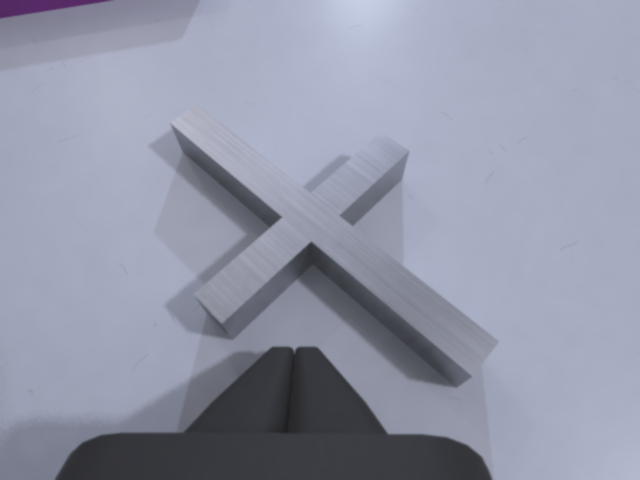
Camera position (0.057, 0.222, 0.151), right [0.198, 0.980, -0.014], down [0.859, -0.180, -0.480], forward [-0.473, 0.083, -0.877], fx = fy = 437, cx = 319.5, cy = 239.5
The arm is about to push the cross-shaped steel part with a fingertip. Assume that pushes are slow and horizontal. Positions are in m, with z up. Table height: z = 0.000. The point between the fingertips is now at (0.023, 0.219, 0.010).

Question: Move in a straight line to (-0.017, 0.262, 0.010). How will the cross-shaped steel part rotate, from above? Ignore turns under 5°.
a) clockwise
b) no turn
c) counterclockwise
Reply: c
